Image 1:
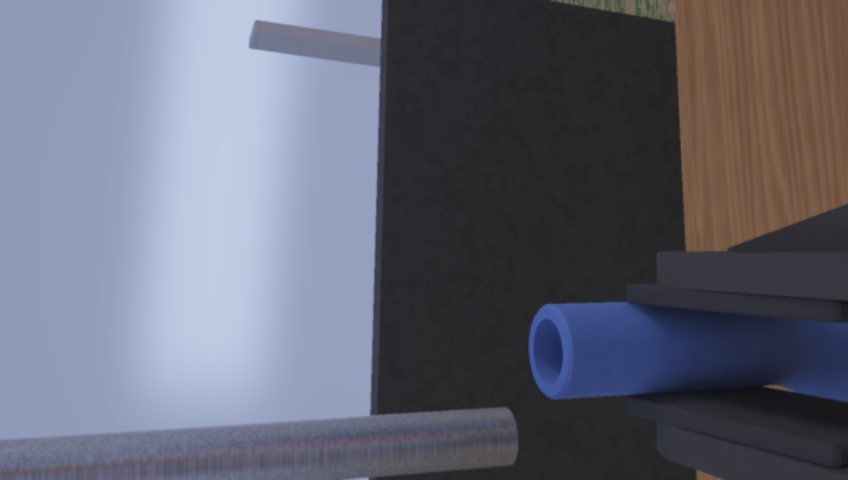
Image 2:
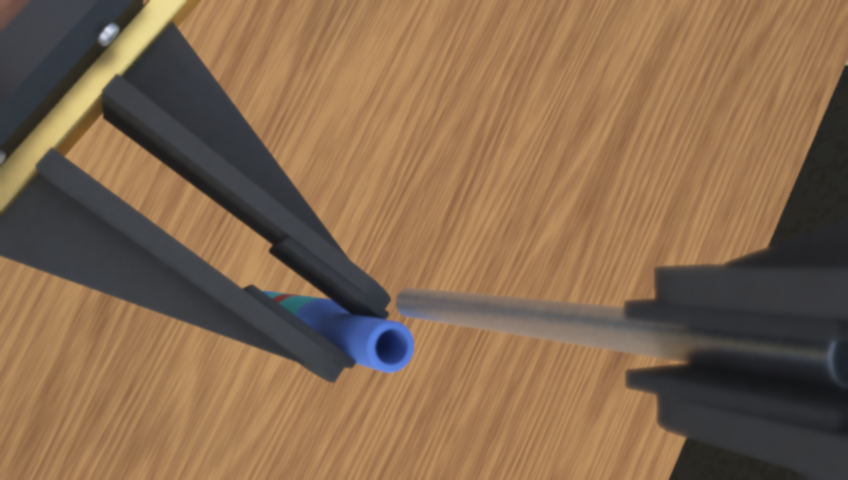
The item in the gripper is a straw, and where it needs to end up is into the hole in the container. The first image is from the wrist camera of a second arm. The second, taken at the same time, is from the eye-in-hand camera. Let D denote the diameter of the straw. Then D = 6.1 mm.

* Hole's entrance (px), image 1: (547, 351)
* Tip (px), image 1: (506, 436)
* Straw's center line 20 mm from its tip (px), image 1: (322, 449)
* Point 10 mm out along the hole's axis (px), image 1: (467, 355)
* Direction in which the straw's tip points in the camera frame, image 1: [0.96, 0.00, 0.29]
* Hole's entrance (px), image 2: (391, 346)
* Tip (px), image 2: (409, 302)
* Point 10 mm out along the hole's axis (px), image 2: (411, 351)
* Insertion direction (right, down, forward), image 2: [-0.44, 0.02, 0.90]
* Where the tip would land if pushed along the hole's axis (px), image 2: (393, 300)
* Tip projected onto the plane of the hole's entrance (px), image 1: (570, 431)

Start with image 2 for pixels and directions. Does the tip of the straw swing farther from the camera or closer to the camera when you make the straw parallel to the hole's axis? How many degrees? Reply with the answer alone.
1.1° farther

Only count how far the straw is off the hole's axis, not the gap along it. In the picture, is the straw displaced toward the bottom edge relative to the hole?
No

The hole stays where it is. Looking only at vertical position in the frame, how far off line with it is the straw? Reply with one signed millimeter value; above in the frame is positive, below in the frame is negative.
+9.8 mm

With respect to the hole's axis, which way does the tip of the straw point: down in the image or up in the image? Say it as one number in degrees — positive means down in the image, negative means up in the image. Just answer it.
-0.4

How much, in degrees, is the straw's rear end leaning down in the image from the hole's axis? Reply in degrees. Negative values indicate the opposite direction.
0.4

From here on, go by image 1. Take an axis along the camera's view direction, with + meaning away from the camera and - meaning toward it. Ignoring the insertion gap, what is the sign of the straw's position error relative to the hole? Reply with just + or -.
-
